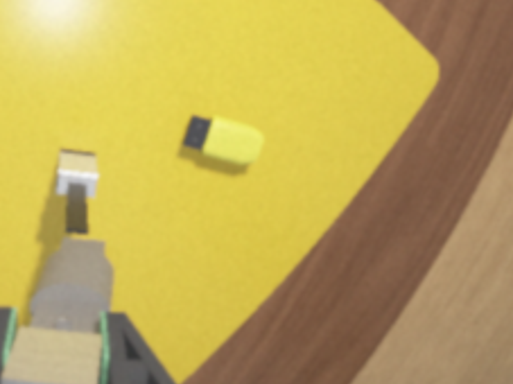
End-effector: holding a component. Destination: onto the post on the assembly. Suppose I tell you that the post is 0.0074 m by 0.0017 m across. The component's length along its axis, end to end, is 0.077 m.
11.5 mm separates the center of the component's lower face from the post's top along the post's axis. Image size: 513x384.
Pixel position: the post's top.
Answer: (77, 231)

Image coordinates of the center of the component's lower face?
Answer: (83, 249)

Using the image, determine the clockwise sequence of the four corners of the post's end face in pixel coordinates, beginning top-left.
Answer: (65, 228), (89, 230), (88, 235), (64, 232)

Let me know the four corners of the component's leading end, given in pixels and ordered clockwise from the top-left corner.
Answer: (63, 236), (105, 240), (104, 261), (61, 257)

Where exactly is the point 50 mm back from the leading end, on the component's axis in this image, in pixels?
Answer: (63, 337)

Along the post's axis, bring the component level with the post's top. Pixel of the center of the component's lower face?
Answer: (83, 234)

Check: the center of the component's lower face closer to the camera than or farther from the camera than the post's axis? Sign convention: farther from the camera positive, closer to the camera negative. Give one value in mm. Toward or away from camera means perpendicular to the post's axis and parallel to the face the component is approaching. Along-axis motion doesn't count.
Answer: 0.8

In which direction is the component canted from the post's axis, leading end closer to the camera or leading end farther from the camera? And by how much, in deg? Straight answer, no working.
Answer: farther, 1°

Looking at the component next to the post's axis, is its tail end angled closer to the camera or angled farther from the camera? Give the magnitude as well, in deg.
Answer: closer, 1°

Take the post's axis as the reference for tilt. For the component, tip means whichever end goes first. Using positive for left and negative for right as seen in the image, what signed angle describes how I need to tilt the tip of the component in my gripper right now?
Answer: 6°

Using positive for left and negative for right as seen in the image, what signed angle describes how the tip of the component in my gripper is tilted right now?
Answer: -6°

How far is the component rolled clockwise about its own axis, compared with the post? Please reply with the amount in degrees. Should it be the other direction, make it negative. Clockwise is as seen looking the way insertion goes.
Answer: -5

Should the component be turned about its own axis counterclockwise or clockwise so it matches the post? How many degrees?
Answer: clockwise, 5°

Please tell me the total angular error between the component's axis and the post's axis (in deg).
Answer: 6°
